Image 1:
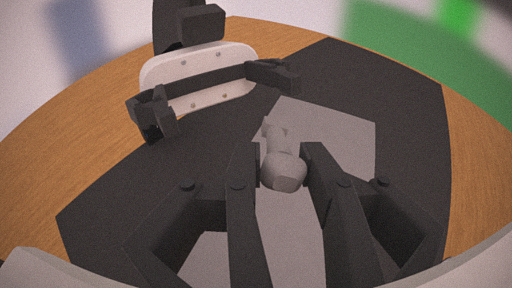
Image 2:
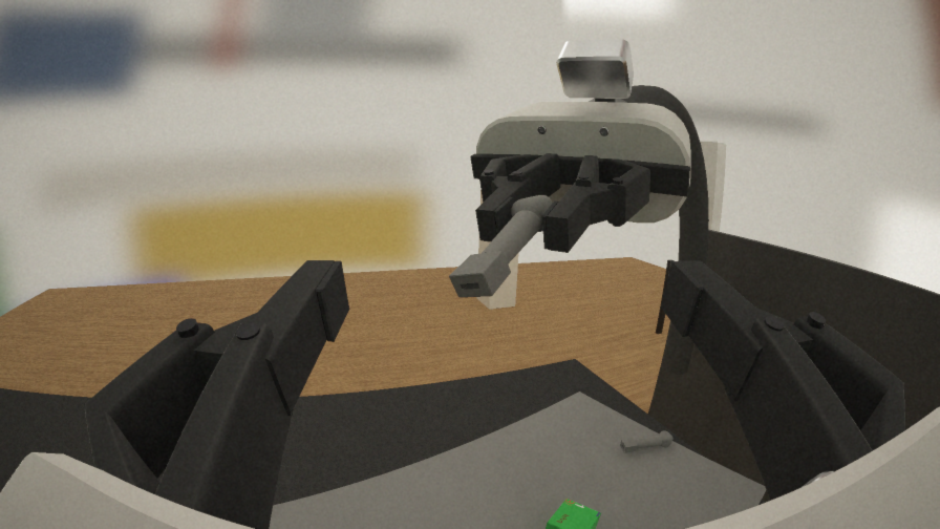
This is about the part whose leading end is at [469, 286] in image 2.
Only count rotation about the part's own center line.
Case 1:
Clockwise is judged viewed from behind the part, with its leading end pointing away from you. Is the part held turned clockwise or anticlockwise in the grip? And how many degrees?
16 deg clockwise
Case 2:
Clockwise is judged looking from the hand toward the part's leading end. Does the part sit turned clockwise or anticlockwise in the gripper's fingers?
Clockwise
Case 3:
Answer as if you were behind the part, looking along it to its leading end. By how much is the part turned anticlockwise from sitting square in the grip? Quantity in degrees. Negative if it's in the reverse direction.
-16
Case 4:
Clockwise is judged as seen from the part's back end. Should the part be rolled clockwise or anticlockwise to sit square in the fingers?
Anticlockwise
